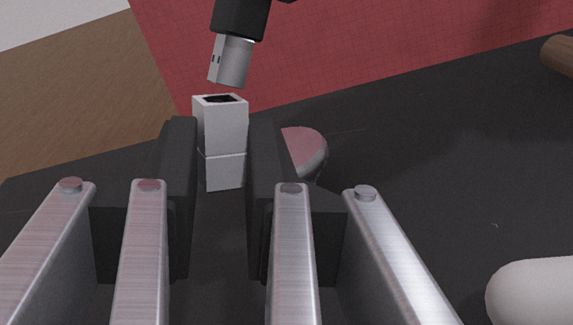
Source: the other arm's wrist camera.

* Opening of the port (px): (219, 99)
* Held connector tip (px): (224, 84)
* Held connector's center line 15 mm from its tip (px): (237, 24)
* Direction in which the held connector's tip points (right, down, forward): [-0.24, 0.95, 0.22]
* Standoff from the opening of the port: 4.4 mm
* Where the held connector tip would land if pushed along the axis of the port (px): (224, 102)
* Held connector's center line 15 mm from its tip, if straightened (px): (222, 22)
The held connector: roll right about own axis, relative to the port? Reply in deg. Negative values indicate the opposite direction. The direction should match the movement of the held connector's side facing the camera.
+6.4
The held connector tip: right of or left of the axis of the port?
Right
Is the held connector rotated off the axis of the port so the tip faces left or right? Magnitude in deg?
Left, 14.1 degrees
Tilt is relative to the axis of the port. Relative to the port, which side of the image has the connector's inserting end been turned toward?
Left
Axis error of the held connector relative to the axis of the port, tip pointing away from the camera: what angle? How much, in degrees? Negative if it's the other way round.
-8.4
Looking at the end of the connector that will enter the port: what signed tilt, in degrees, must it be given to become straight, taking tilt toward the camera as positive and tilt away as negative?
-8.4°
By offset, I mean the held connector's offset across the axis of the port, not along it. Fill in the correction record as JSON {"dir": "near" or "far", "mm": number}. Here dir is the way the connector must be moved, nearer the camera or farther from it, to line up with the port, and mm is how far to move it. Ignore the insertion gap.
{"dir": "far", "mm": 3.7}
